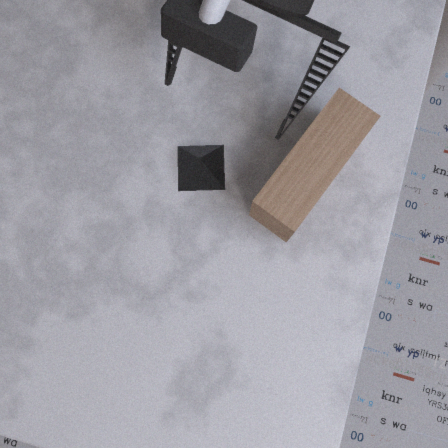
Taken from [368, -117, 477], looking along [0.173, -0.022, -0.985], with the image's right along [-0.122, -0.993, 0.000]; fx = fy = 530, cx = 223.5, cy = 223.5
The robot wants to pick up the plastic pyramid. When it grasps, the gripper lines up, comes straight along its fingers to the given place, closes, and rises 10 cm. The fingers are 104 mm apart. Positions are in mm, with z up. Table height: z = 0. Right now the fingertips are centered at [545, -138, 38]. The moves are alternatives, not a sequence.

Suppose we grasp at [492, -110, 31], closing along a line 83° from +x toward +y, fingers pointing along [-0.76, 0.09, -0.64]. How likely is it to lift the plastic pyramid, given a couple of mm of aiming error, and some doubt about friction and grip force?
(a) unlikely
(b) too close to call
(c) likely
a

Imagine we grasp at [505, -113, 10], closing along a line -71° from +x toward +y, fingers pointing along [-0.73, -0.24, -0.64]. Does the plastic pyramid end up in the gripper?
No.

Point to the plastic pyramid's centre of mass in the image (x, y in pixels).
[200, 165]

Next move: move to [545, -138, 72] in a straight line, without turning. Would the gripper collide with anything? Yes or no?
No
